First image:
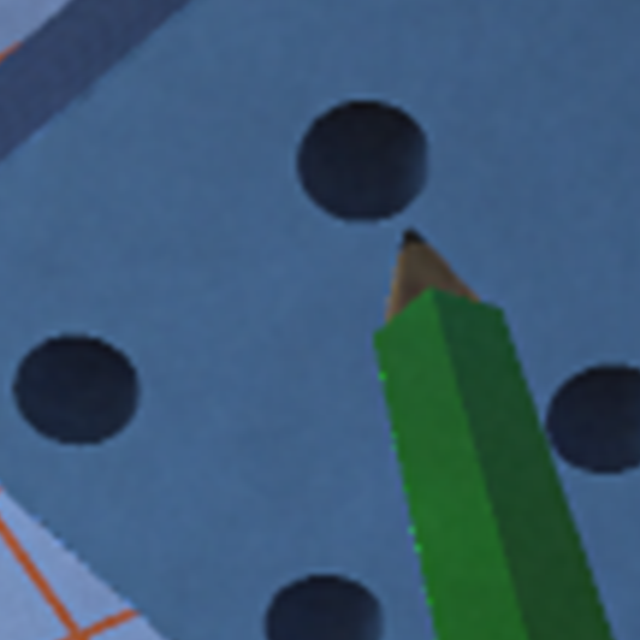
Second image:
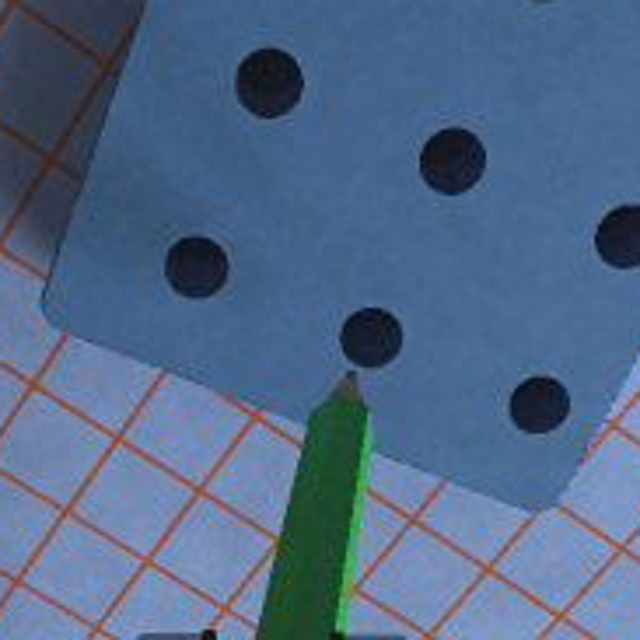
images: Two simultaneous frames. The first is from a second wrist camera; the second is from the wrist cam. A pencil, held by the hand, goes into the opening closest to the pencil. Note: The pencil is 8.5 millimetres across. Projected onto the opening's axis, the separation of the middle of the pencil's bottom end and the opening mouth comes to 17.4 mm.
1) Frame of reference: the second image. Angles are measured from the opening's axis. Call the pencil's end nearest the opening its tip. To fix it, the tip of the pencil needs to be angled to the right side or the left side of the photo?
It needs to be angled to the left side.
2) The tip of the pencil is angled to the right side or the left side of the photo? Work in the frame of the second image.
It is angled to the right side.
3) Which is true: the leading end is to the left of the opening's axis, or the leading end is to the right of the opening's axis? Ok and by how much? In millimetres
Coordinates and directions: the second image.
3.5 mm left
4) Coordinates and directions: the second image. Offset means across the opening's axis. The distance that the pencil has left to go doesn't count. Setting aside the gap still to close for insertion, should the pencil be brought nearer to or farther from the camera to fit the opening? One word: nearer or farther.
farther
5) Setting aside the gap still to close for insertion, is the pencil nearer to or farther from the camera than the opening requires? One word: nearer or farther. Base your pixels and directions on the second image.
nearer
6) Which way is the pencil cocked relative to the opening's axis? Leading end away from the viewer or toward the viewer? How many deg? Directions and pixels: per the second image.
1° away
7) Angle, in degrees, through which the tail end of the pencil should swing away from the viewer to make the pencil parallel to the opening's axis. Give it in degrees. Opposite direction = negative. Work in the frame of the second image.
+1
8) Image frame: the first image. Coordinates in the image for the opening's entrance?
(364, 162)
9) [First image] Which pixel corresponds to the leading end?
(410, 233)
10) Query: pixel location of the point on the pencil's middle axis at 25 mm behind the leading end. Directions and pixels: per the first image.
(454, 395)
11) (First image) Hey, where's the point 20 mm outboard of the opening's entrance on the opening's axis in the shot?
(372, 294)
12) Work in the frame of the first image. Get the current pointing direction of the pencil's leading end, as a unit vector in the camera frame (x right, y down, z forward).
[-0.03, -0.40, 0.92]
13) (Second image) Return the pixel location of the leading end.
(351, 372)
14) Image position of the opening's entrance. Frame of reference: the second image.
(371, 338)
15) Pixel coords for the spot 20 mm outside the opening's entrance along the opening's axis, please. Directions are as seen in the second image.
(379, 385)
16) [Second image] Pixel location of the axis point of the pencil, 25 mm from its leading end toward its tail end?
(338, 441)
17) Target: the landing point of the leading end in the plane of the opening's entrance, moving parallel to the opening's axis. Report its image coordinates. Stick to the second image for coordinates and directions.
(346, 332)
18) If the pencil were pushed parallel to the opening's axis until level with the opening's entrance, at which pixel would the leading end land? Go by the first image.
(399, 123)
